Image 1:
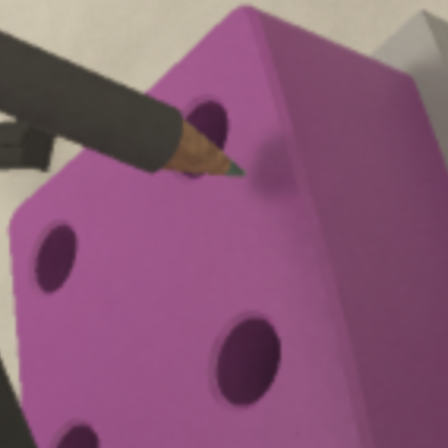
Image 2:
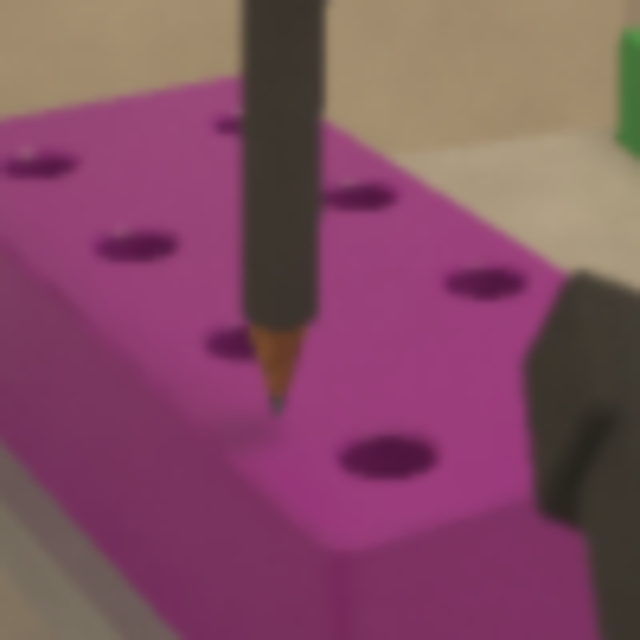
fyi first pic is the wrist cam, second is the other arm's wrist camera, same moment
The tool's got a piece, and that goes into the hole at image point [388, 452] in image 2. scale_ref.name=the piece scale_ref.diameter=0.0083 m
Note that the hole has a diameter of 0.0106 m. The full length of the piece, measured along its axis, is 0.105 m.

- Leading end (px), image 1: (243, 174)
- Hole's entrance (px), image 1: (197, 137)
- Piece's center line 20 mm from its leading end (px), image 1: (112, 119)
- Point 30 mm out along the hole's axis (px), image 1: (9, 72)
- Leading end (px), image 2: (277, 415)
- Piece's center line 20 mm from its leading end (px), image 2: (280, 253)
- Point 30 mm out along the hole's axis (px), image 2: (382, 192)
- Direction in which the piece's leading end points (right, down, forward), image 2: [-0.09, 0.82, 0.57]
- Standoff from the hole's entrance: 1.6 mm
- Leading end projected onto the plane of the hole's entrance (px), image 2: (278, 427)
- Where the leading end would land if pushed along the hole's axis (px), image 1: (252, 177)
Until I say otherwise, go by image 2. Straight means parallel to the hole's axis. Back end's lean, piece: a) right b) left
a
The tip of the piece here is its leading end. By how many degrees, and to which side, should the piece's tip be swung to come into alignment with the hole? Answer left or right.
4 degrees, right
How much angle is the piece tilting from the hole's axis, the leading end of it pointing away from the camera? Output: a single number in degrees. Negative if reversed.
5
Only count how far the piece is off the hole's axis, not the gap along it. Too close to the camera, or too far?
Too far.
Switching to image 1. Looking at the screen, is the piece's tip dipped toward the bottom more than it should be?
Yes
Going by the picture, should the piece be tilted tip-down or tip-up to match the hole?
tip-up
